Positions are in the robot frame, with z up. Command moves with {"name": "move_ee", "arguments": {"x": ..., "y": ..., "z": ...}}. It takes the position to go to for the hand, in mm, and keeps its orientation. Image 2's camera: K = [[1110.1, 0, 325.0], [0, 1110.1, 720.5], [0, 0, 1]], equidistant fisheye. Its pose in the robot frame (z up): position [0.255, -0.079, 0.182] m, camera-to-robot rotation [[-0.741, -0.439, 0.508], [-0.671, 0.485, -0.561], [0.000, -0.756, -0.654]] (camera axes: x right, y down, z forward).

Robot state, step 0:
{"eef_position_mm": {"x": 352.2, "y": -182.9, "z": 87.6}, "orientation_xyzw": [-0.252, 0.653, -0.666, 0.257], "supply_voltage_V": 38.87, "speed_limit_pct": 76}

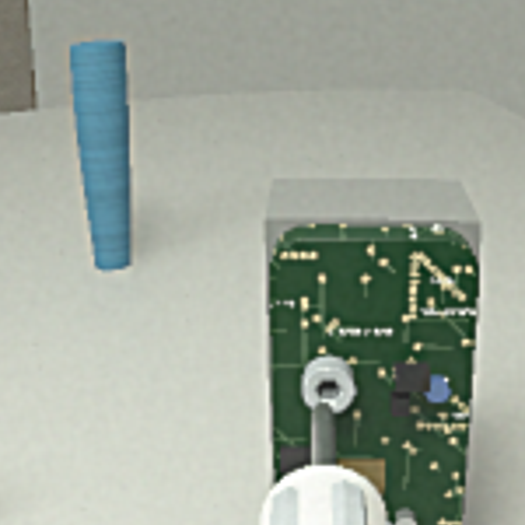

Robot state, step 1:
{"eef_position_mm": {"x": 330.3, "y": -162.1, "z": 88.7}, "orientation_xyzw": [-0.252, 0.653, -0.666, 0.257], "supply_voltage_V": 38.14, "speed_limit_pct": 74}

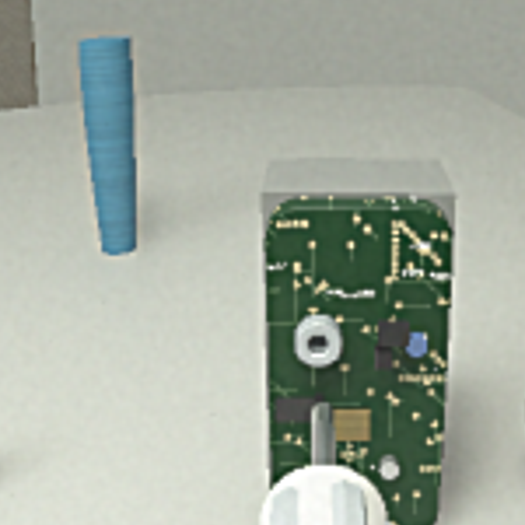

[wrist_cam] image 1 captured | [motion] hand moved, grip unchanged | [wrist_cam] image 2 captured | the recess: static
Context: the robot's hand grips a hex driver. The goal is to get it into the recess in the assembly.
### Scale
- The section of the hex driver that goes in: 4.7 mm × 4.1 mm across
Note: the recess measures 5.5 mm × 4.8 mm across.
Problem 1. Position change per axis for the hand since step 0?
{"x": -21.9, "y": 20.8, "z": 1.1}
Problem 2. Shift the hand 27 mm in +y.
{"name": "move_ee", "arguments": {"x": 330.3, "y": -135.1, "z": 88.7}}
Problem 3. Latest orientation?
[-0.252, 0.653, -0.666, 0.257]
